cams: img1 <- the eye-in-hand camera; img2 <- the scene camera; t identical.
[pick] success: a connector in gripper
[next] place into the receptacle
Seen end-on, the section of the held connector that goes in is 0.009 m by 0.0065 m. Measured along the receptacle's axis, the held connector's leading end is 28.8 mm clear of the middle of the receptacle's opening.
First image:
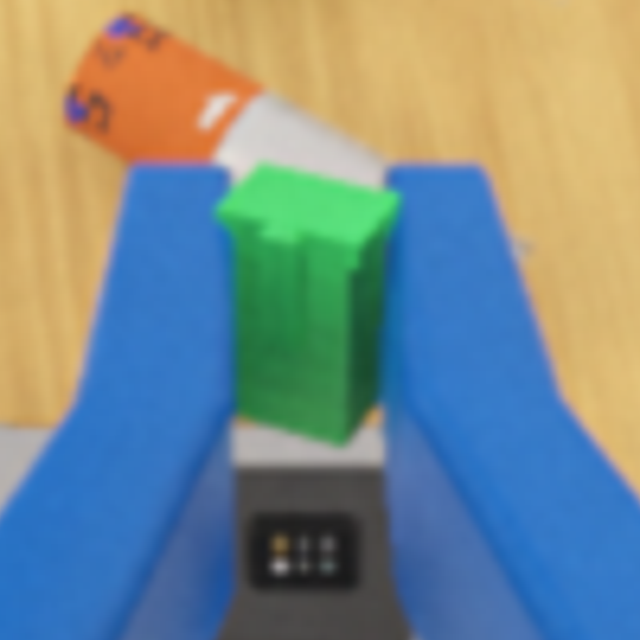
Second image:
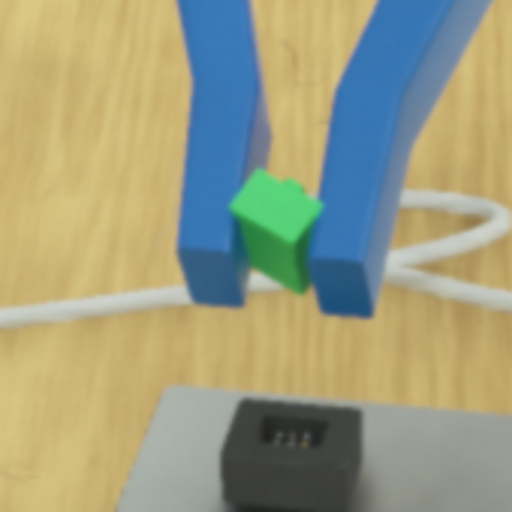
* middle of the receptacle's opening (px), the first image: (304, 550)
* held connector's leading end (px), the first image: (306, 410)
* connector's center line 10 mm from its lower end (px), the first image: (308, 294)
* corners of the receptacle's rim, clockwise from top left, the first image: (247, 510), (360, 510), (361, 590), (247, 590)
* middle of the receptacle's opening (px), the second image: (291, 431)
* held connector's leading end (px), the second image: (289, 265)
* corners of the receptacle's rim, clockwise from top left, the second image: (263, 414), (329, 420), (320, 447), (254, 441)
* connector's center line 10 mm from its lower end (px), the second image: (281, 231)
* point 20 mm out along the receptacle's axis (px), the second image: (288, 312)
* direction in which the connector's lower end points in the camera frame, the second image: [0.21, 0.49, 0.85]
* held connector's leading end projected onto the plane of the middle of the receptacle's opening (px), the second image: (293, 438)
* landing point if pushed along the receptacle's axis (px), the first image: (296, 530)
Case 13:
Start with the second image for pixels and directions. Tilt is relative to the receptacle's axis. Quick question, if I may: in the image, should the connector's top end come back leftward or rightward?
It should come back 5° rightward.
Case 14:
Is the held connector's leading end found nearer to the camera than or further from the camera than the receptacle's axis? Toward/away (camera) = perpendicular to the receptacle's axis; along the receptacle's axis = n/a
nearer
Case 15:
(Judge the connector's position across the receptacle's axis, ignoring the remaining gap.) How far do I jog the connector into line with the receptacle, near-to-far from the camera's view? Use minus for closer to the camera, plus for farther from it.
+1.9 mm
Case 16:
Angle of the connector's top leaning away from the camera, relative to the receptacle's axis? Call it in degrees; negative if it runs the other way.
-32
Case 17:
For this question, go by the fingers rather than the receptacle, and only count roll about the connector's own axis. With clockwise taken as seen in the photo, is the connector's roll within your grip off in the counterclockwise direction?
No
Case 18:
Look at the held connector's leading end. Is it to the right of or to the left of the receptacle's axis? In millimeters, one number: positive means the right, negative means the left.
0.3
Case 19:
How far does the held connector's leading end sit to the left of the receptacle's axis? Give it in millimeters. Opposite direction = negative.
-0.3
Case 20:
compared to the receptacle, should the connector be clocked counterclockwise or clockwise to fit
counterclockwise
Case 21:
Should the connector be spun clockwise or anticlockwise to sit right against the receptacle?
anticlockwise
